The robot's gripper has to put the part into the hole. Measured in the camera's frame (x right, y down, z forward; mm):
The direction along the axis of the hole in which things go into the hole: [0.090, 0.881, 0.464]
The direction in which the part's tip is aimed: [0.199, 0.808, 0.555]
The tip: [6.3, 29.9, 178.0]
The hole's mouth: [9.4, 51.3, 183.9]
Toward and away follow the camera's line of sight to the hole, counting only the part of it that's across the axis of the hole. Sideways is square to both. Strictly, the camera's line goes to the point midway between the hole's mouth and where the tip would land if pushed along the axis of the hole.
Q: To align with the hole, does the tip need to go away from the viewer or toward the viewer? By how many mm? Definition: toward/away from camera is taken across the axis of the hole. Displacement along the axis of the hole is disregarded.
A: 4.8 mm toward

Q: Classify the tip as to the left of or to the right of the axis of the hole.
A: left

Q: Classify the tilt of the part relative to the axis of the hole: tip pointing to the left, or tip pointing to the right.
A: right

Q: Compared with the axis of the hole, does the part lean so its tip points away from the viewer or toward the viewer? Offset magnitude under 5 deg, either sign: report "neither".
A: away
